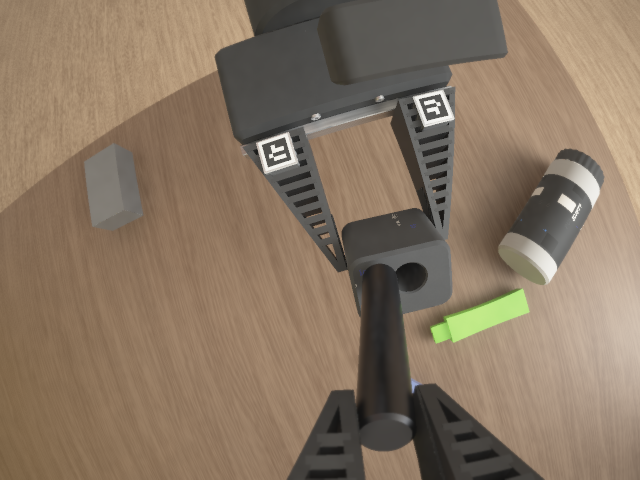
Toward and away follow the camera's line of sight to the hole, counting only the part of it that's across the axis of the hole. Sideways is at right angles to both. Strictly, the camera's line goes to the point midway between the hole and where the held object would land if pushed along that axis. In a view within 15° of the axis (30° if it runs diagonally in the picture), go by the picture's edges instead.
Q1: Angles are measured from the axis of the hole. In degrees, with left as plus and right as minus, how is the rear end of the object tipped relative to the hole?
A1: +6.0°

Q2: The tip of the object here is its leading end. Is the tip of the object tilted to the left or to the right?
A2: The tip is tilted to the right.

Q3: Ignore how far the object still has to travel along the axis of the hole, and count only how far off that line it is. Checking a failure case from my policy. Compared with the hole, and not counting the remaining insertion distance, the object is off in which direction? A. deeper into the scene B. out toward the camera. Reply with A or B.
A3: B

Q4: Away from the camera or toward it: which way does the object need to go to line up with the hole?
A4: away

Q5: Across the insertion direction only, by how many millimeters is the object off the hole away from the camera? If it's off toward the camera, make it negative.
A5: -8.1 mm

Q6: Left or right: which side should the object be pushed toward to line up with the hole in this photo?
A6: right

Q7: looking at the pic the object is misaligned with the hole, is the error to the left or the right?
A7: to the left

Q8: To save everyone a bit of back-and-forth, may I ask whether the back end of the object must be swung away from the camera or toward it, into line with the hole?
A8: Away
